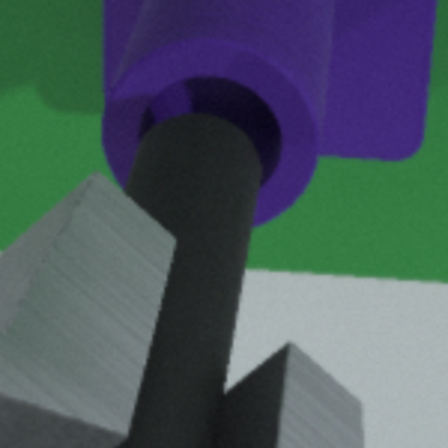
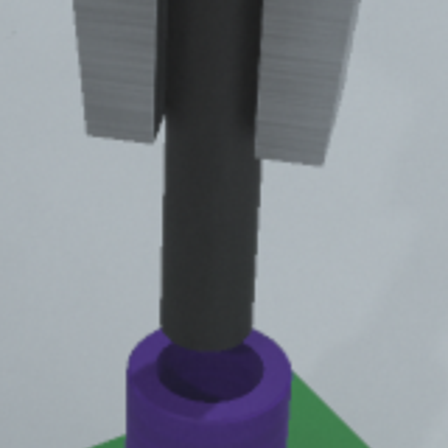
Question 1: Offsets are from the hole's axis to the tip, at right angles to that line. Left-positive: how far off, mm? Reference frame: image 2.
0.6 mm

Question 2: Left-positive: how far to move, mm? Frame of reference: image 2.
-0.6 mm
